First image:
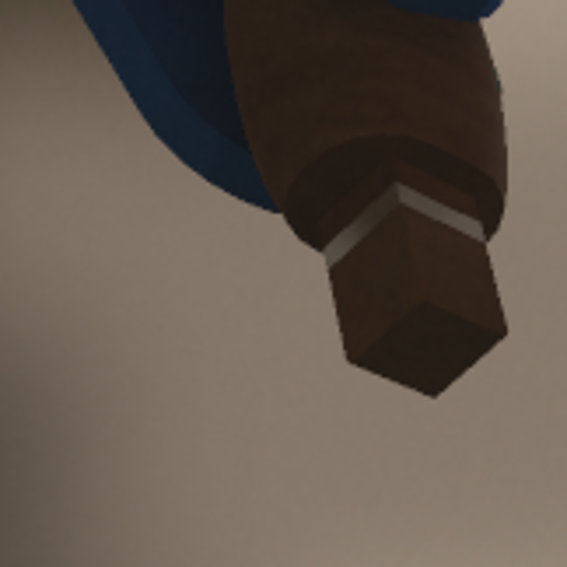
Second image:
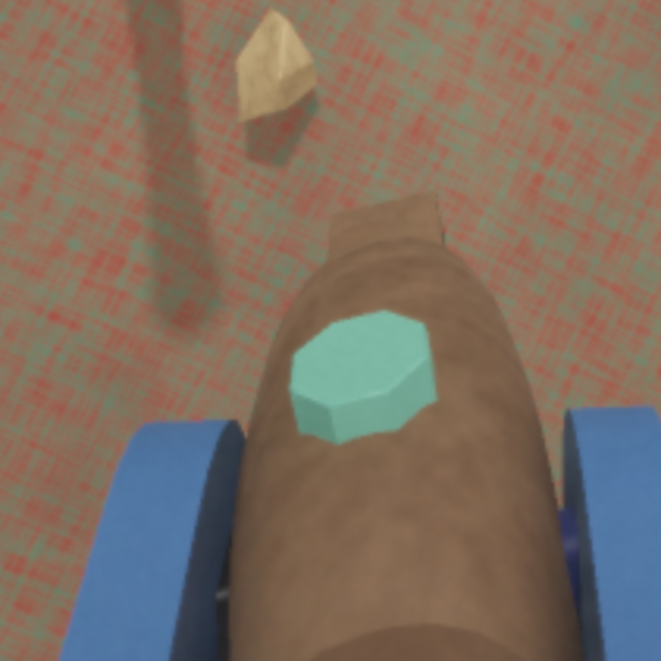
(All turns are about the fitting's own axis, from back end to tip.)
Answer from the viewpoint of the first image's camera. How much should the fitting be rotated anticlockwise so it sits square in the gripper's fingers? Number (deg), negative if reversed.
10
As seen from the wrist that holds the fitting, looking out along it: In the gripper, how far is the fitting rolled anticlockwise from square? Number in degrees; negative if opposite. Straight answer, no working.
10
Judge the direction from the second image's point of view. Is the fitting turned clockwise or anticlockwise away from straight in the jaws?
Anticlockwise
